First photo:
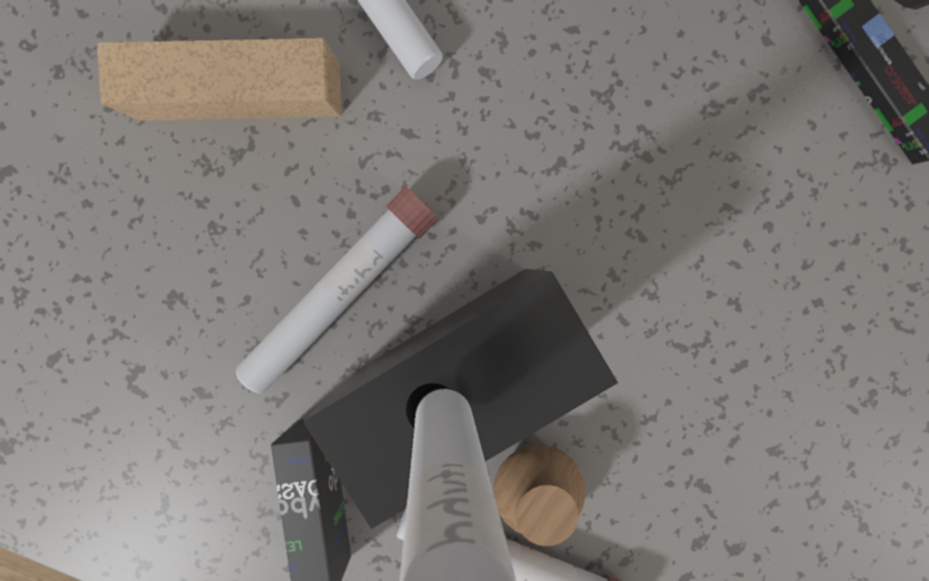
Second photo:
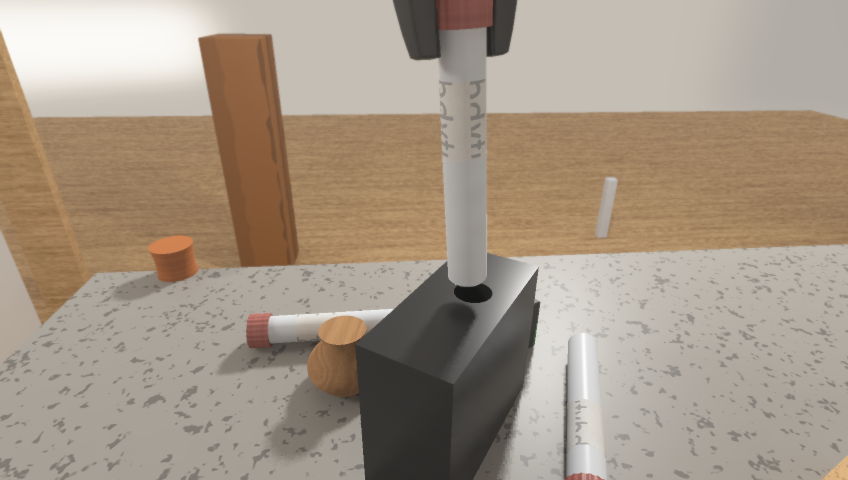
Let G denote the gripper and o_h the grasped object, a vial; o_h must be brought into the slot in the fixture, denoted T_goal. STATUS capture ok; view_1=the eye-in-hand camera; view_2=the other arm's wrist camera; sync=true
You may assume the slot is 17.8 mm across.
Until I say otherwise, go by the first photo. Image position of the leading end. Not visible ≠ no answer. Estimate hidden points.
[443, 415]
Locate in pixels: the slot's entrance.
[432, 409]
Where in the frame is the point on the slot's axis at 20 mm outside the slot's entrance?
[427, 429]
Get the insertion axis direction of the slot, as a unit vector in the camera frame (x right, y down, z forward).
[0.00, -0.06, 1.00]
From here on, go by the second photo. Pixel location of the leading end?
[467, 277]
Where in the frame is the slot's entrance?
[473, 292]
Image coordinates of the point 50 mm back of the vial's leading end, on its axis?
[464, 170]
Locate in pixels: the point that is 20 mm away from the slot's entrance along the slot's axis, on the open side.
[475, 253]
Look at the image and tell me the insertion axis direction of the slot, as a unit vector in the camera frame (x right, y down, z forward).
[-0.01, 0.90, 0.44]
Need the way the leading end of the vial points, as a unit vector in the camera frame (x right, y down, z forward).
[0.06, 0.88, 0.47]
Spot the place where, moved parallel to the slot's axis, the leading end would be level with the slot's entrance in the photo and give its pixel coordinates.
[466, 295]
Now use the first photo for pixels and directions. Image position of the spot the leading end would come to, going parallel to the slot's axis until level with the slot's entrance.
[445, 406]
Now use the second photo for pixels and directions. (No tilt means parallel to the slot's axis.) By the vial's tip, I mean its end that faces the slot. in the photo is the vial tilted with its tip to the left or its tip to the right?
right
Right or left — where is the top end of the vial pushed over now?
It is pushed over to the left.
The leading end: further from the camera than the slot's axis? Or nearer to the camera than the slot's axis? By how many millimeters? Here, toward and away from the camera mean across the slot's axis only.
Nearer, 3.1 mm
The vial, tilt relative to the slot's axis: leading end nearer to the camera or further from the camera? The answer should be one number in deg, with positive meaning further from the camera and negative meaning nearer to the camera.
2
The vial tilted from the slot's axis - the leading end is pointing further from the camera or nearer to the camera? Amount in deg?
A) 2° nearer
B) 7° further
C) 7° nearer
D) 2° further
D
